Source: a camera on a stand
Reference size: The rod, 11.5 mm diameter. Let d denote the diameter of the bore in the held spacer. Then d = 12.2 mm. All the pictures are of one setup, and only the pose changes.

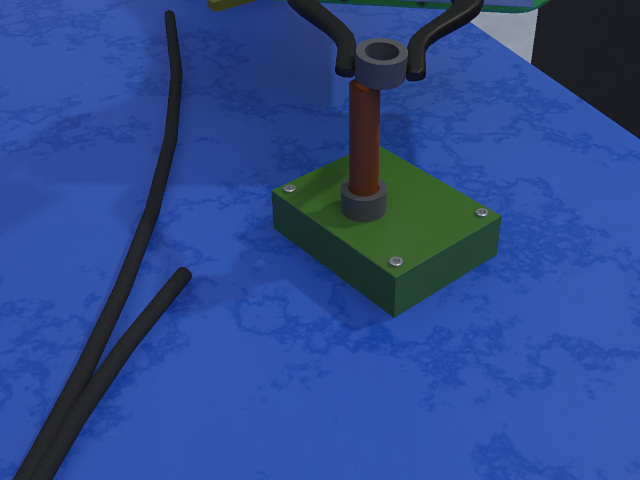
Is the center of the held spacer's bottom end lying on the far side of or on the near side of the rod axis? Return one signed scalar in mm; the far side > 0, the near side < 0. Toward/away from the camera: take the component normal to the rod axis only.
1.1
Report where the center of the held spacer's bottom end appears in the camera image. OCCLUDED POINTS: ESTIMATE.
(379, 76)
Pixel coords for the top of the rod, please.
(364, 84)

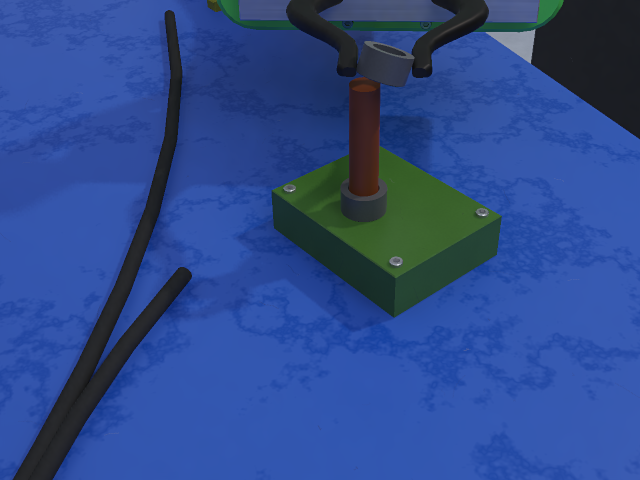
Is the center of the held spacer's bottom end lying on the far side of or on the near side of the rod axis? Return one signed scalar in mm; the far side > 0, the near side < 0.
-3.8
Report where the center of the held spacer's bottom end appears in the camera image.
(380, 78)
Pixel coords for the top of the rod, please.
(364, 84)

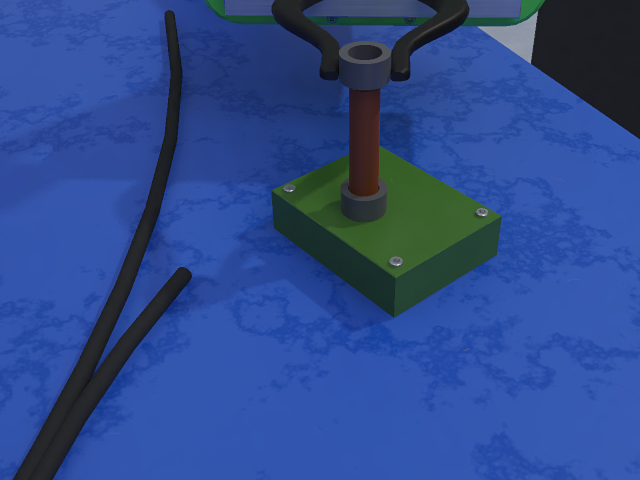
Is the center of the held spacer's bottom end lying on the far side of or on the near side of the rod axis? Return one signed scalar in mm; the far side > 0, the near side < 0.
0.0
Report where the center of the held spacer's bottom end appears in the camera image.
(364, 78)
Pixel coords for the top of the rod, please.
(364, 84)

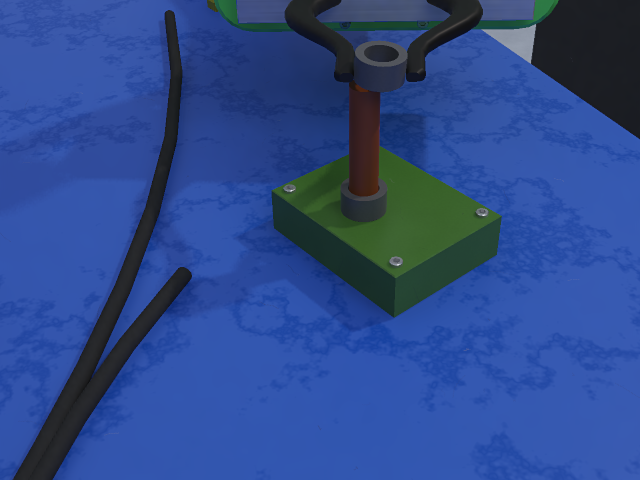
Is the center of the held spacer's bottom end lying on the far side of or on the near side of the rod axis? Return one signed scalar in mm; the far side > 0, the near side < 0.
-0.6
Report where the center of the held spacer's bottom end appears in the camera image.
(379, 79)
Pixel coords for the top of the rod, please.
(364, 84)

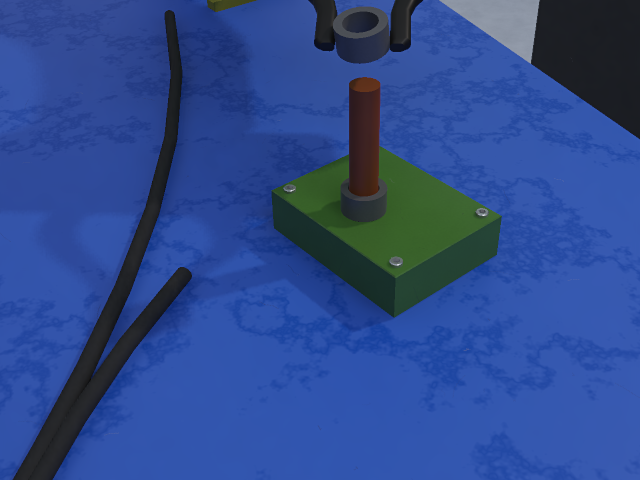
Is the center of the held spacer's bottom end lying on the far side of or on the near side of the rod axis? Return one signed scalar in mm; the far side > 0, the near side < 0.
-8.4
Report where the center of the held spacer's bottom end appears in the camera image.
(363, 47)
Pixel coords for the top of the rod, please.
(364, 84)

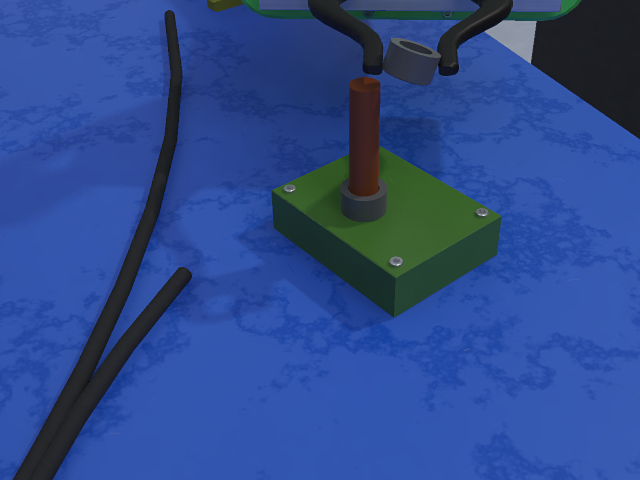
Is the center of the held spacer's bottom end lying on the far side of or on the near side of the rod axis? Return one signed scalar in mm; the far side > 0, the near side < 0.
-4.0
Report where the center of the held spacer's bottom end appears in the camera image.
(406, 75)
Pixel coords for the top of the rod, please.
(364, 84)

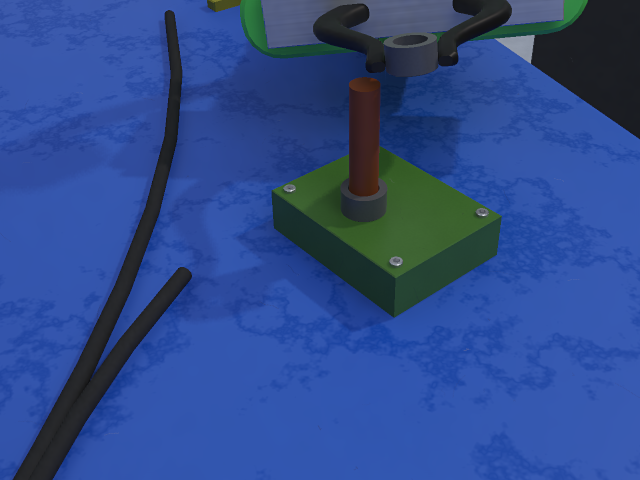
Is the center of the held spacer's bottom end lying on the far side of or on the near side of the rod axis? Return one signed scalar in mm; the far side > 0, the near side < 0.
-2.0
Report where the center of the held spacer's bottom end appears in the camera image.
(412, 68)
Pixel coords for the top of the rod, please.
(364, 84)

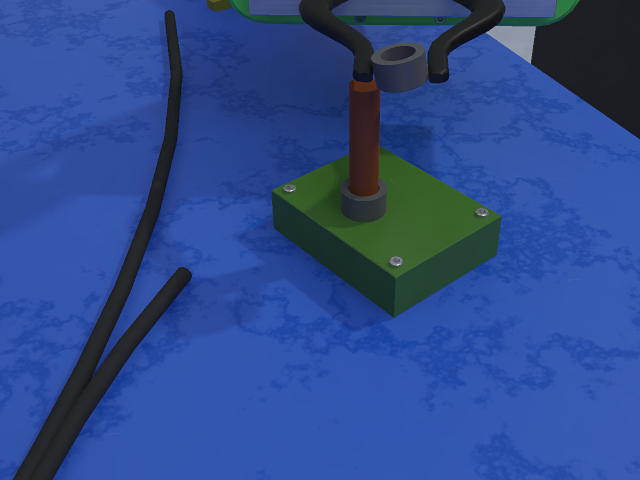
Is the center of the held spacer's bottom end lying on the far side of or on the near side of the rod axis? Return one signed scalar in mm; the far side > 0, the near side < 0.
-10.2
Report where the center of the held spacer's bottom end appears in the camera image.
(402, 81)
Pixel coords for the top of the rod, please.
(364, 84)
